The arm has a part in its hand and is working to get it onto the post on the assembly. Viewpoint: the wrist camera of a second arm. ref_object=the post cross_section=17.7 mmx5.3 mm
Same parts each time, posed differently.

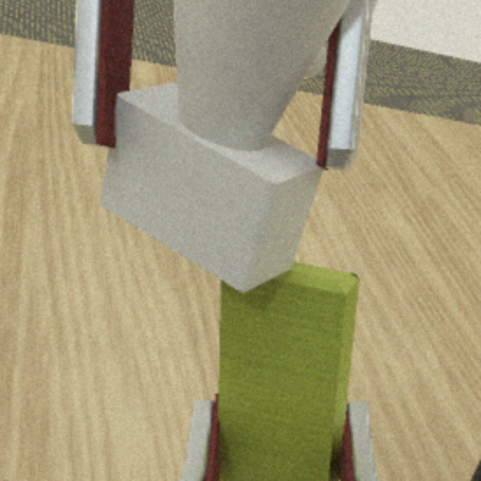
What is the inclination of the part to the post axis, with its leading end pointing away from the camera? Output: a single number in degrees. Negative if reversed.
+7
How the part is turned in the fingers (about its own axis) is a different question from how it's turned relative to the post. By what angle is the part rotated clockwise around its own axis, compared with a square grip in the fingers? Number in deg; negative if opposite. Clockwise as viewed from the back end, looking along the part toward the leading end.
+25
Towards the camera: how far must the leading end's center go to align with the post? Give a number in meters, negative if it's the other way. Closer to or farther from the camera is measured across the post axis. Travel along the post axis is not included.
-0.0004
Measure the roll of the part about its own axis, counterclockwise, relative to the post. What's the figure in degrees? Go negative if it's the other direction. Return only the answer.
-10
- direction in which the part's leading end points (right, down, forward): [-0.27, 0.75, 0.60]

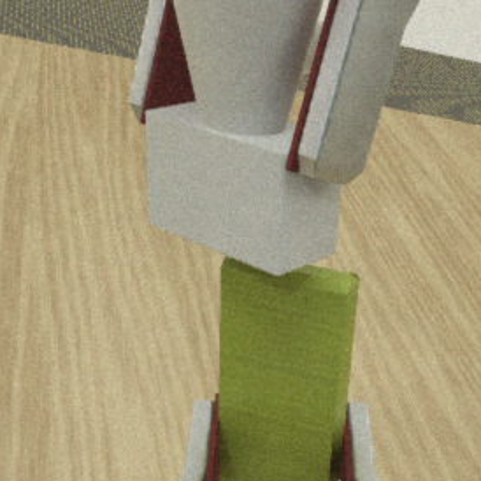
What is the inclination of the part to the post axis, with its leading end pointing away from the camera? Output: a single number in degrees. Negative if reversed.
0
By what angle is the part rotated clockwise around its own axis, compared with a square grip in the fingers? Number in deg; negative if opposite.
0
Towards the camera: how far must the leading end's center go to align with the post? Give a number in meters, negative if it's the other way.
+0.0006
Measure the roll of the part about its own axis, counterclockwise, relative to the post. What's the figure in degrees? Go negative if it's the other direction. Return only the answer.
-19
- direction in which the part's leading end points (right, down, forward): [-0.05, 0.85, 0.53]

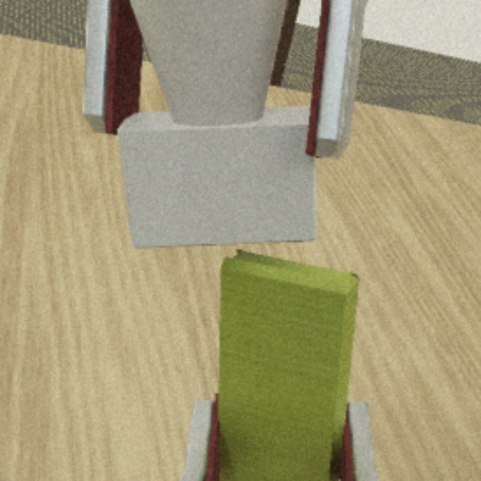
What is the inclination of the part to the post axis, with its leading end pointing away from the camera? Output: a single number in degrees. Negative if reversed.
-2
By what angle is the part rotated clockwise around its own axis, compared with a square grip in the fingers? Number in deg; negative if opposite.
-12
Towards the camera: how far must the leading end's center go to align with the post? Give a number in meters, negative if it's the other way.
+0.0038
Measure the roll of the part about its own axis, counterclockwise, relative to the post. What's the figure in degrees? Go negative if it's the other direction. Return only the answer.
+24
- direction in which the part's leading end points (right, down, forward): [0.03, 0.87, 0.49]

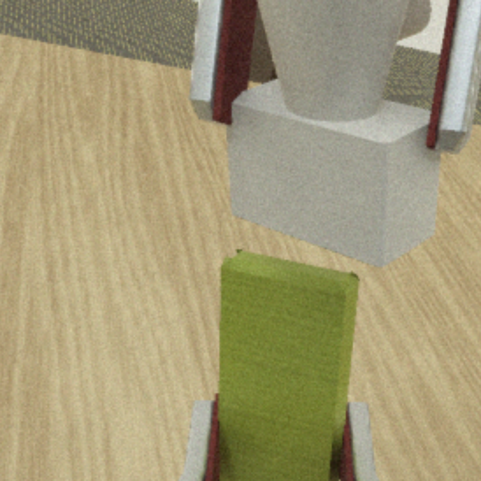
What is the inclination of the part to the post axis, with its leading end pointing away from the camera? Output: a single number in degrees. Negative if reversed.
+5
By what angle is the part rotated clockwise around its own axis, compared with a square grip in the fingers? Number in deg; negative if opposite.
+25
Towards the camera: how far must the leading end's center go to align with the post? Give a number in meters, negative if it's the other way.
-0.0037
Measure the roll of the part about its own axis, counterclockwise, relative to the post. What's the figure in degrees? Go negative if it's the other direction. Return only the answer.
-18
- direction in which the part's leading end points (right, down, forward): [0.02, 0.80, 0.60]

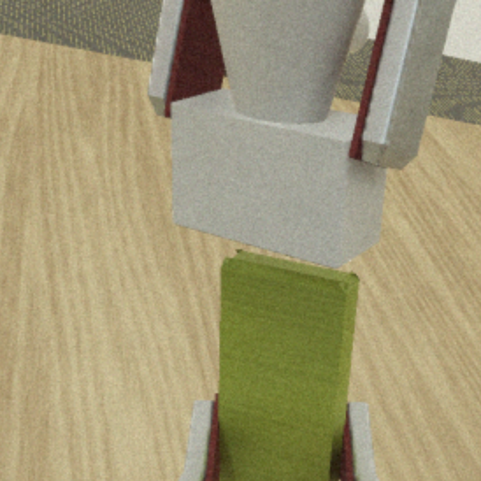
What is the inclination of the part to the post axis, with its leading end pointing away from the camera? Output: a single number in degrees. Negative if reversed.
0
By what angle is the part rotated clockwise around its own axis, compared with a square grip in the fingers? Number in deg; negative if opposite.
0
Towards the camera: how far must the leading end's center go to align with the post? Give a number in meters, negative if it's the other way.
-0.0043
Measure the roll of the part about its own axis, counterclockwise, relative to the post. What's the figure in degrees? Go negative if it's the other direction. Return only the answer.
-9
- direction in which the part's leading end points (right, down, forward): [-0.05, 0.85, 0.53]

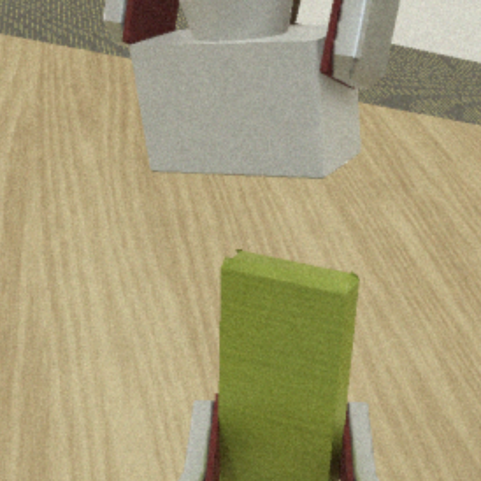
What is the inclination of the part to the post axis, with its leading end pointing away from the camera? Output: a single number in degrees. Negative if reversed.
-2
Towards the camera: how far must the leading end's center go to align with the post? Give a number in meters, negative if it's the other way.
-0.0015
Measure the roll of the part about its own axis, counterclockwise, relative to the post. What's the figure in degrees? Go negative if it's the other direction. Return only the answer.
-3
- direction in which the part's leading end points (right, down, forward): [0.09, 0.86, 0.50]

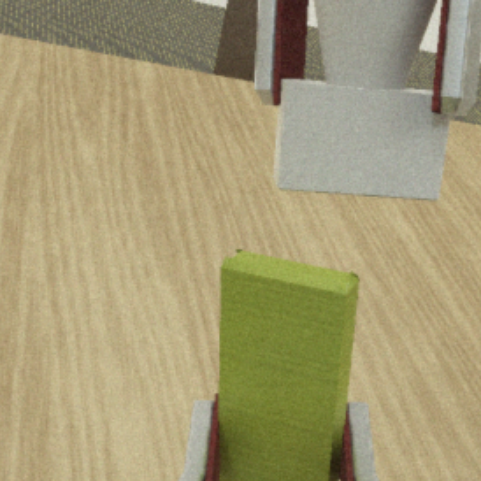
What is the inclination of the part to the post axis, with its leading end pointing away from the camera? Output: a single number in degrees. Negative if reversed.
-9
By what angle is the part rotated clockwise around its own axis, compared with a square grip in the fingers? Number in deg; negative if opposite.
-27
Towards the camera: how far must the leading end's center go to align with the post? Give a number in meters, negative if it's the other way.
+0.0226
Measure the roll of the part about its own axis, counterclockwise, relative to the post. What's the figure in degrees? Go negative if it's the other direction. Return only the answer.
+26
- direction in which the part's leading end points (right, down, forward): [-0.08, 0.92, 0.39]

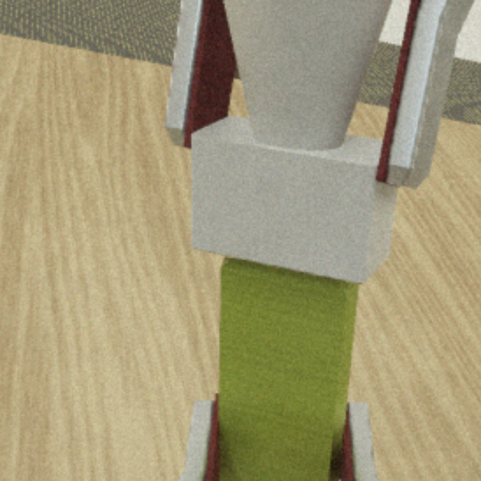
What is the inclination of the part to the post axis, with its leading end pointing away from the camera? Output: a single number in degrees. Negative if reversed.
0
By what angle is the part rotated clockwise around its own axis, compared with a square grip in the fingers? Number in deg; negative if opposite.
0
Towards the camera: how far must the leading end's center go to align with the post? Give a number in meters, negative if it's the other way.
0.0000
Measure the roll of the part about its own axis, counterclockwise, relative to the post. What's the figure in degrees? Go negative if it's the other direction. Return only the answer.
0
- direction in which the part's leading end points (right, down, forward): [-0.05, 0.85, 0.53]
